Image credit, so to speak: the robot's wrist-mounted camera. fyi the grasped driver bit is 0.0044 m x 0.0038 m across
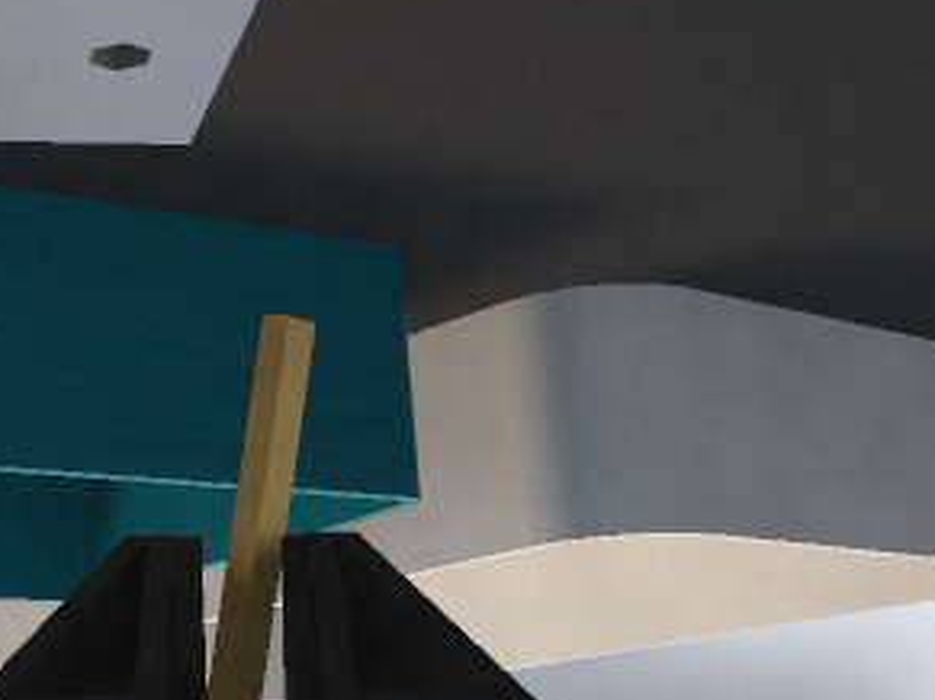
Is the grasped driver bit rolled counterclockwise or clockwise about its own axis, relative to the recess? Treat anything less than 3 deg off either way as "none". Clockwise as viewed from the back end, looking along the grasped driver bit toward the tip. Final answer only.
Counterclockwise
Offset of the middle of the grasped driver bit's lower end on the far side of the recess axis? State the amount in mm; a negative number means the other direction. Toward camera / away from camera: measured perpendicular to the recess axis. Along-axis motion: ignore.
+3
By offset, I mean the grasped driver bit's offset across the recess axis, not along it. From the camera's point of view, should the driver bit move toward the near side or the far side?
Toward the near side.
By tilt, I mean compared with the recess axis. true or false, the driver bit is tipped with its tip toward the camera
true
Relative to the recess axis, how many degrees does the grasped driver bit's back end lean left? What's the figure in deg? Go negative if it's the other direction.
+12
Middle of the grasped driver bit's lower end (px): (289, 319)
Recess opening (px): (120, 57)
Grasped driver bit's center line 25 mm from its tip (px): (239, 665)
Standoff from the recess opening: 20 mm
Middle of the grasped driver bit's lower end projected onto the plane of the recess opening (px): (272, 65)
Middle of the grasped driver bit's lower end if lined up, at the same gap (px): (131, 315)
